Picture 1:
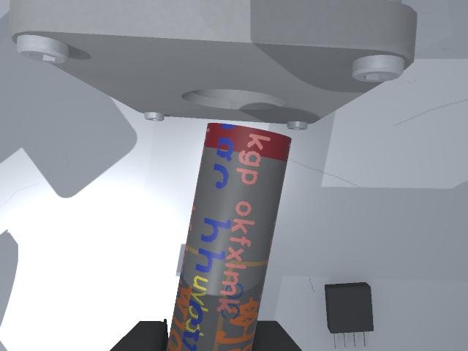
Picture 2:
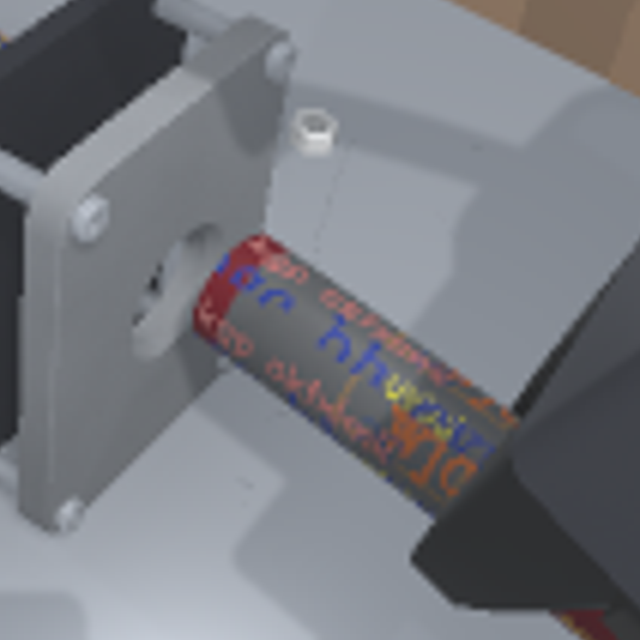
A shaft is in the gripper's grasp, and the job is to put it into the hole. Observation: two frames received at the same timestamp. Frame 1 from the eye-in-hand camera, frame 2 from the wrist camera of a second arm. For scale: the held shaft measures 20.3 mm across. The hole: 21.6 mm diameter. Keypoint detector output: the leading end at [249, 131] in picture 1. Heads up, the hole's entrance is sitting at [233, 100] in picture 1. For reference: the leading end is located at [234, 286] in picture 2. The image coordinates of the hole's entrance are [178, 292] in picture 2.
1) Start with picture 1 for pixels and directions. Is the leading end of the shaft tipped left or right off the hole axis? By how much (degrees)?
7° right
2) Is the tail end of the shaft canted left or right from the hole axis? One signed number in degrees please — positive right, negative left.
-7
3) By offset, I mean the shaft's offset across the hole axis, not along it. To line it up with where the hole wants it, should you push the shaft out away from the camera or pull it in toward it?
Push out
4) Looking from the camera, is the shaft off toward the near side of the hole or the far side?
Near side
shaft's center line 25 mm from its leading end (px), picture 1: [230, 233]
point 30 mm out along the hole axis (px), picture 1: [224, 221]
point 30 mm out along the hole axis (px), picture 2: [330, 384]
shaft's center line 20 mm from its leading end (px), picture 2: [328, 355]
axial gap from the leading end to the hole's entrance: 8 mm
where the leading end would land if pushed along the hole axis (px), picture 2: [195, 264]
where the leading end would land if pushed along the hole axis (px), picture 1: [251, 99]
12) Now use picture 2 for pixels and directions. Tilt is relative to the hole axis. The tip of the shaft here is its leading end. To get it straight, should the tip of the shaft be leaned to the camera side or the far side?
Lean it 4° to the camera side.
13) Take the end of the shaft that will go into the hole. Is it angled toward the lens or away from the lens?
Away from the lens
